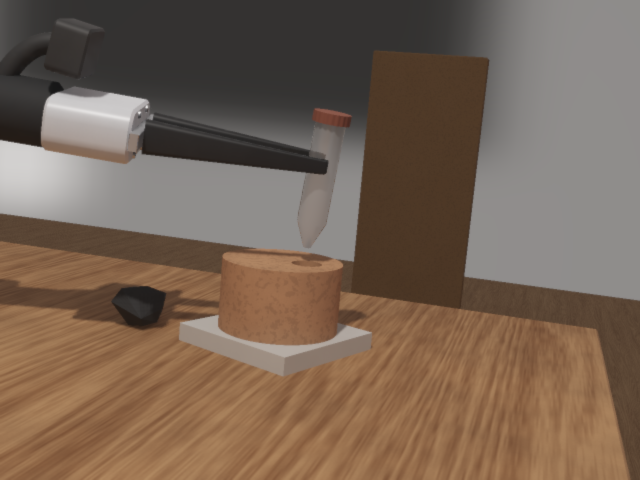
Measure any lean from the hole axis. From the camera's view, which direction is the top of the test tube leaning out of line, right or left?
Right
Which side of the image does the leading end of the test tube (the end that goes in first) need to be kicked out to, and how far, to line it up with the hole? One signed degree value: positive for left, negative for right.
-6°
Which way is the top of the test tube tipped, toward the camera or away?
toward
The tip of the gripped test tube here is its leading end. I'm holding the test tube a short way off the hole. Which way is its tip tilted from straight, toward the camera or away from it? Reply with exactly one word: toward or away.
away
